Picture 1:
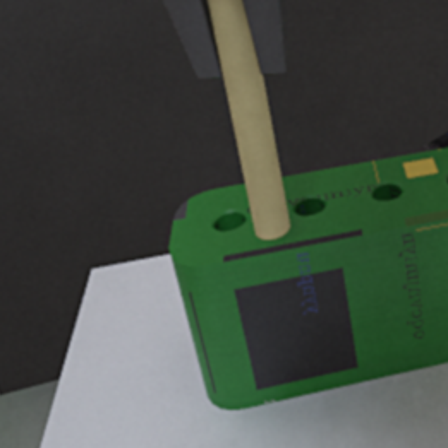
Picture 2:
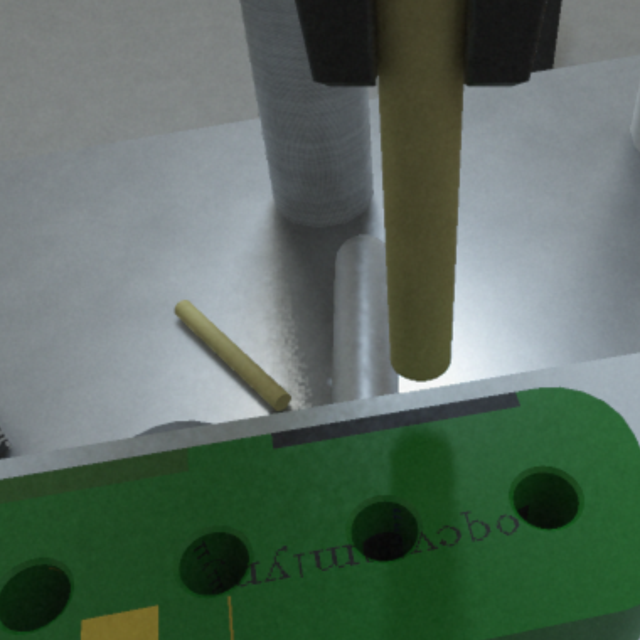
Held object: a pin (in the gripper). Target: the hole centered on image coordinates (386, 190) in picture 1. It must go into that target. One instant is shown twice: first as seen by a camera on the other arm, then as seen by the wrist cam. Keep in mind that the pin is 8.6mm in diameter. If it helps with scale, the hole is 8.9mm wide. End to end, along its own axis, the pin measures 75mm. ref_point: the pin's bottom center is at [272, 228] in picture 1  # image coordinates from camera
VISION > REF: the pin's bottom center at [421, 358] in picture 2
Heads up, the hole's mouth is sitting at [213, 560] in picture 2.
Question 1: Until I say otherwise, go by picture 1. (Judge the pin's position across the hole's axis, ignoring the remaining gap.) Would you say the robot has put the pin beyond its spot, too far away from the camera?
No
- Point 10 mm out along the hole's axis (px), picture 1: [383, 161]
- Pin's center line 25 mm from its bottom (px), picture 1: [256, 144]
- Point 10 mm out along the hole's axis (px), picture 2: [196, 521]
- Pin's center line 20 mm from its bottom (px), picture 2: [421, 250]
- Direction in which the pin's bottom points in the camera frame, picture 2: [0.00, 0.64, 0.77]
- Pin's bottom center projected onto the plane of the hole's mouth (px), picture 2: [421, 397]
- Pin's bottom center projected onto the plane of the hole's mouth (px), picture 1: [278, 256]

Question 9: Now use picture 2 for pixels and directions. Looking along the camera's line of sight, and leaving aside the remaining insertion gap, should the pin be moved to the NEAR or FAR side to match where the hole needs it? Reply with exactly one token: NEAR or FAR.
NEAR
